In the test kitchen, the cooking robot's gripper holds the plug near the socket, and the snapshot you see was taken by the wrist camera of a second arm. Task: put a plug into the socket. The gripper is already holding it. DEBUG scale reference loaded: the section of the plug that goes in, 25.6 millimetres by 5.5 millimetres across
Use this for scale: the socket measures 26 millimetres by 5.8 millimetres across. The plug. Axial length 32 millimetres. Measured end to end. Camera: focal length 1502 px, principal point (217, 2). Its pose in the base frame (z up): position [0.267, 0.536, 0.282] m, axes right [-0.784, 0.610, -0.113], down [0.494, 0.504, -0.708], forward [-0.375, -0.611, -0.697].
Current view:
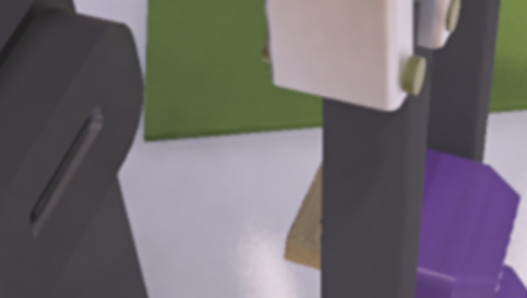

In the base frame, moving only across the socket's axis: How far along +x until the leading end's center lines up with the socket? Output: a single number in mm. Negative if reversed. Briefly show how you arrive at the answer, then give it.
Move down in the image ≈ 4.8 mm, along [0.72, 0.41, -0.57]
Move farther from the camera ≈ -2.8 mm, along [-0.49, -0.28, -0.82]
x: 4.8 × 0.72 + -2.8 × -0.49 = 4.8 mm
Answer: 4.8
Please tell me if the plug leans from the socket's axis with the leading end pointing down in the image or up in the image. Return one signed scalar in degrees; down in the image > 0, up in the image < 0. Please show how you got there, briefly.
Leading end at (307, 199)
30 mm back along its center line: (493, 251)
If it were straight, that would be at (492, 247)
The difference has a component of 3.3 px down in the image
At about 6.59 px/mm, that's 3.3 / 6.59 = 0.5 mm
Its tail end leans asin(0.5 / 30) = 1° that way, so its leading end points up in the image
Answer: -1
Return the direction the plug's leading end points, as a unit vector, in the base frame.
[0.54, -0.84, 0.11]
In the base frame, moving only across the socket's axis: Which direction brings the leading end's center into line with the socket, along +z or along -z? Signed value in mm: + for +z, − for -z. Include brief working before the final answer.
Move down in the image ≈ 4.8 mm, along [0.72, 0.41, -0.57]
Move farther from the camera ≈ -2.8 mm, along [-0.49, -0.28, -0.82]
z: 4.8 × -0.57 + -2.8 × -0.82 = -0.4 mm
Answer: -0.4
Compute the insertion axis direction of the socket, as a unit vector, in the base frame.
[0.49, -0.87, 0.00]
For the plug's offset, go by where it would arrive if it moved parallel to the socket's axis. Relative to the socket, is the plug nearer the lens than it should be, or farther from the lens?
Farther
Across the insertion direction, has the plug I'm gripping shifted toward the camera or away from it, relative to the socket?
It has shifted away from the camera.
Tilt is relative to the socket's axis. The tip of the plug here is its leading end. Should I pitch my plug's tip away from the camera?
Yes.
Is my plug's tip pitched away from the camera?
No.
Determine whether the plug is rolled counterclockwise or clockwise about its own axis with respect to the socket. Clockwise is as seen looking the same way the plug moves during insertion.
clockwise
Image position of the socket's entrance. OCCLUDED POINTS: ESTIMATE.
(67, 168)
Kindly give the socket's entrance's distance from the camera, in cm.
25.2 cm
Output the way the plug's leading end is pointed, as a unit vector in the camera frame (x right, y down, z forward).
[-0.94, -0.23, 0.24]
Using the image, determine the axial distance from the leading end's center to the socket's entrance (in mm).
40.4
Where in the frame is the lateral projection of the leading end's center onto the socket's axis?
(295, 228)
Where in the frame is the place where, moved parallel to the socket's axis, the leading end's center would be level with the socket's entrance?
(81, 142)
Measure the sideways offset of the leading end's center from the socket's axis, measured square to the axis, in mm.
5.6
